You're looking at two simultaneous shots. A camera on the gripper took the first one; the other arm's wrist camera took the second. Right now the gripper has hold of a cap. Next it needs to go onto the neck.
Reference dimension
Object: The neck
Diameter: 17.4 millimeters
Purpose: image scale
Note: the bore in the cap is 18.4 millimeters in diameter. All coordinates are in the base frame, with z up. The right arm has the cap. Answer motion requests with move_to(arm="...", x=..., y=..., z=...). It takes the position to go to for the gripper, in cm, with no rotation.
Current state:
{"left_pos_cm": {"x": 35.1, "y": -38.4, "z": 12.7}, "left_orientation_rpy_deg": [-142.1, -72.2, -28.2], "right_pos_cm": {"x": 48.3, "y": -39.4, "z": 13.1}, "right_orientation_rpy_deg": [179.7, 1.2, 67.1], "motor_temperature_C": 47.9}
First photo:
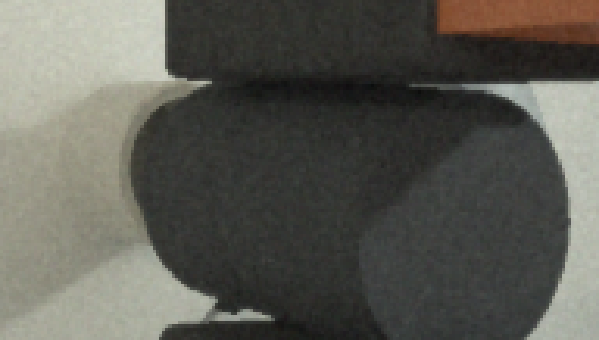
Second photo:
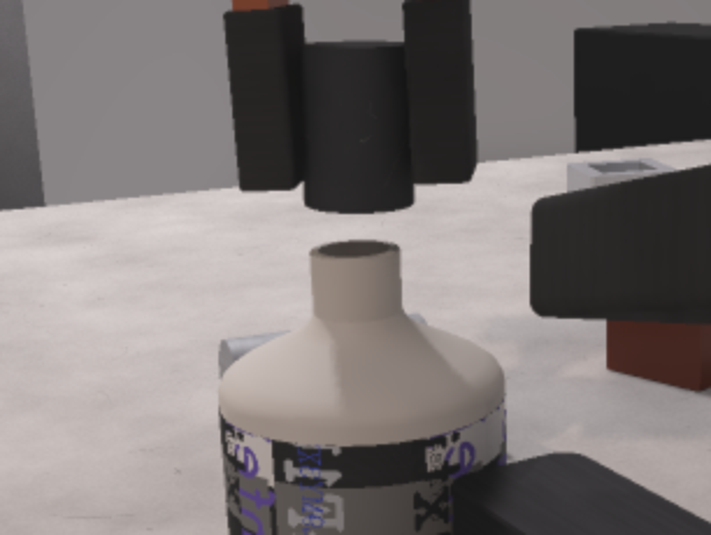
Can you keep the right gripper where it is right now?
move_to(arm="right", x=48.3, y=-39.4, z=13.1)
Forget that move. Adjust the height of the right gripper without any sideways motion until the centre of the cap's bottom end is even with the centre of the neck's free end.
move_to(arm="right", x=48.3, y=-39.4, z=12.2)
